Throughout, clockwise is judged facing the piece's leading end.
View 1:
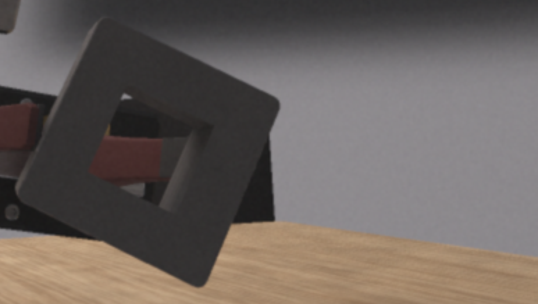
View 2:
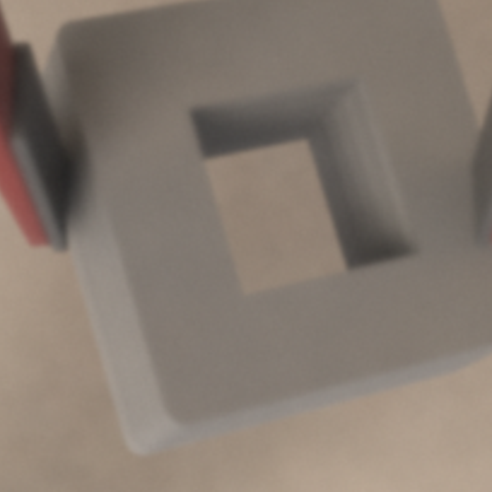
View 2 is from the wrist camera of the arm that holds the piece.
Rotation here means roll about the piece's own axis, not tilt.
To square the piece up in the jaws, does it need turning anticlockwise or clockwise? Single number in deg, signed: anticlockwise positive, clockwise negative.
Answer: 17

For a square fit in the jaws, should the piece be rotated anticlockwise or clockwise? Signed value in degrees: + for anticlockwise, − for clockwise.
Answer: 17
